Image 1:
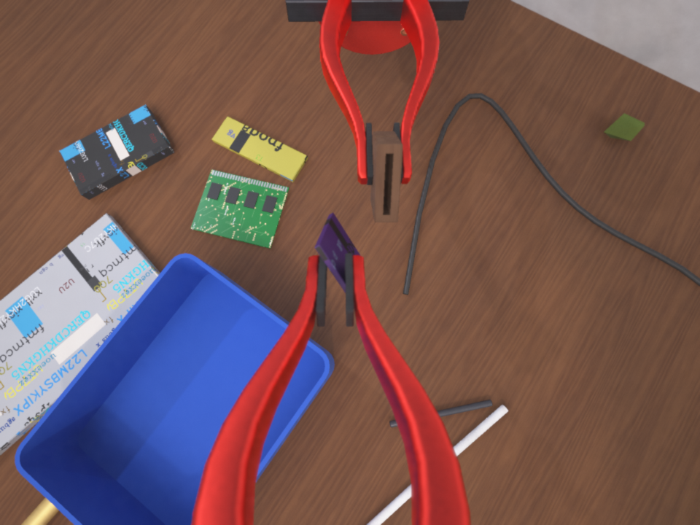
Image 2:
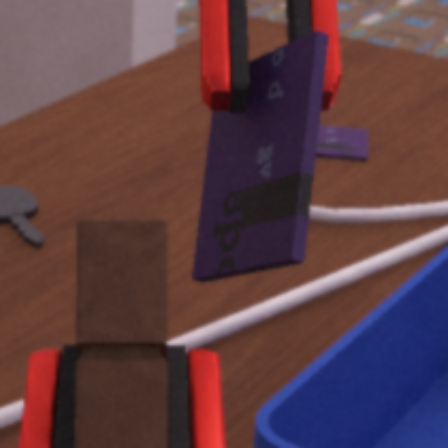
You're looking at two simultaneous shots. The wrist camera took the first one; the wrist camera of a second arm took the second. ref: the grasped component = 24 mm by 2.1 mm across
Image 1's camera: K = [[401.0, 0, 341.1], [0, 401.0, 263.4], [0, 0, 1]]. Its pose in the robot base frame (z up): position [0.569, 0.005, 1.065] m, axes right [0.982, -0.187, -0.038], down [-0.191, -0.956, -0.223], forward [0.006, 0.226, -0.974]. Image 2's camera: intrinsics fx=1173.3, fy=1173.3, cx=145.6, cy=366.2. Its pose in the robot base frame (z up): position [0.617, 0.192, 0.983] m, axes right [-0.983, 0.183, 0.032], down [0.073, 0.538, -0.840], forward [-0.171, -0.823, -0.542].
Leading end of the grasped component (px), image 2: [244, 272]
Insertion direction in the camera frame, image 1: [0.00, -0.47, 0.88]
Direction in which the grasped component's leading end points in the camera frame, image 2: [-0.12, 0.98, -0.13]
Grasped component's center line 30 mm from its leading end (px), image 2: [268, 69]
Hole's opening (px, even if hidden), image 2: [124, 252]
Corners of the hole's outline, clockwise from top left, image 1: [385, 153], [393, 153], [390, 215], [382, 215]
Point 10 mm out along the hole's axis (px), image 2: [124, 173]
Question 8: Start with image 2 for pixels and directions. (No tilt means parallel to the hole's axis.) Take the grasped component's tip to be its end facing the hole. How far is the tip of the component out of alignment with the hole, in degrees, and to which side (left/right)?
7.2 degrees, left
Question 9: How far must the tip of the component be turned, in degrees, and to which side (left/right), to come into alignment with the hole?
7.2 degrees, right
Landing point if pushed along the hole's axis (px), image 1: [346, 234]
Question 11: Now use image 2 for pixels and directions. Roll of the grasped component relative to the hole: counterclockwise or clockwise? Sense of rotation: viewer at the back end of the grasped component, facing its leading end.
Counterclockwise
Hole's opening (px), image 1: [388, 185]
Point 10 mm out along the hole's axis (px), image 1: [390, 193]
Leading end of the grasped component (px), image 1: [346, 237]
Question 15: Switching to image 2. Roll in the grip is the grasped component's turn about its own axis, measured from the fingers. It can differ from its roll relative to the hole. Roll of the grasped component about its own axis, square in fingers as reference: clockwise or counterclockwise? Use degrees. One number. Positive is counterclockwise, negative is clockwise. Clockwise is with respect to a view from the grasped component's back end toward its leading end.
31.2
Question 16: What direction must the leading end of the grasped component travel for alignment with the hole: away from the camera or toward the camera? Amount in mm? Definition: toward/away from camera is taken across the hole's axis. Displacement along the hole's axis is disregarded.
Toward, 22 mm
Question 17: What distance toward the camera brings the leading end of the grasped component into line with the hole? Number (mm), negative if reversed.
22
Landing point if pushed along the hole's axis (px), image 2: [244, 289]
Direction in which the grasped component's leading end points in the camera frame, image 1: [0.13, -0.46, 0.88]
